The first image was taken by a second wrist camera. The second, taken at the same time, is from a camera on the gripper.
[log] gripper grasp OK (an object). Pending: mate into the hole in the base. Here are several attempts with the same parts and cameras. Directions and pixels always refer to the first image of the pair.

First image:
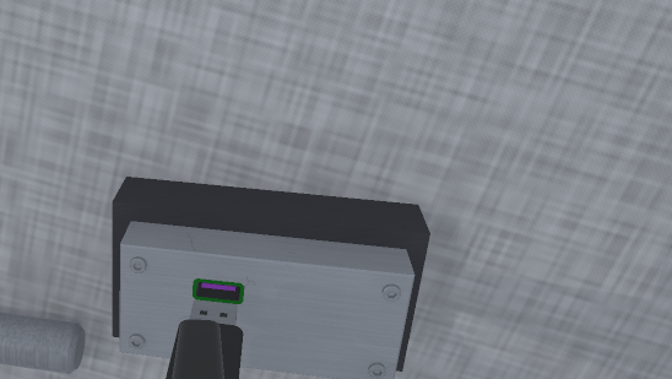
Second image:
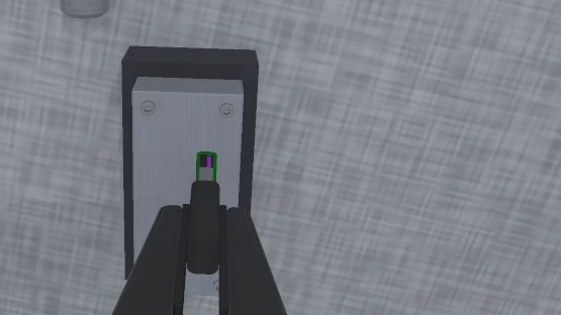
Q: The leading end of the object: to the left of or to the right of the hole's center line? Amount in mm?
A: 0.0 mm
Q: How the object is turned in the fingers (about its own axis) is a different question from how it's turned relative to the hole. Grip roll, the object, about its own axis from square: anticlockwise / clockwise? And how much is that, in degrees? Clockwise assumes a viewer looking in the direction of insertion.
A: 0°
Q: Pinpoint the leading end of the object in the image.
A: (215, 308)
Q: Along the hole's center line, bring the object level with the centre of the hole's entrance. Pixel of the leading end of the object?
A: (218, 291)
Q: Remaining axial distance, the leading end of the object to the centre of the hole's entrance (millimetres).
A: 8.4 mm

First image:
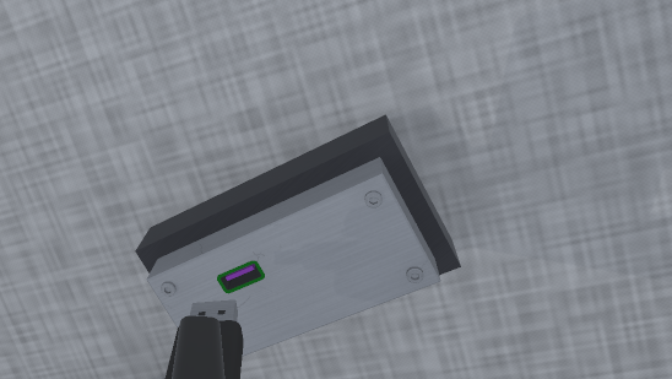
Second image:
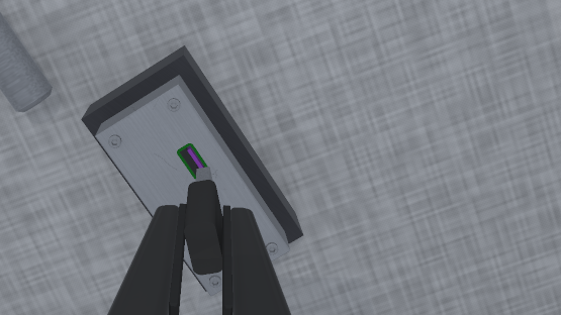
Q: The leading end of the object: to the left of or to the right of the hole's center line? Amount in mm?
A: Left, 4.3 mm
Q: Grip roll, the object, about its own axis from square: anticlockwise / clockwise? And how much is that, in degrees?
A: Anticlockwise, 13°
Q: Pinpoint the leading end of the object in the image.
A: (215, 307)
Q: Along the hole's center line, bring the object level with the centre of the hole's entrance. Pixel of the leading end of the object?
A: (230, 263)
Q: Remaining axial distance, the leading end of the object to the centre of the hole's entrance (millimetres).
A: 25.7 mm
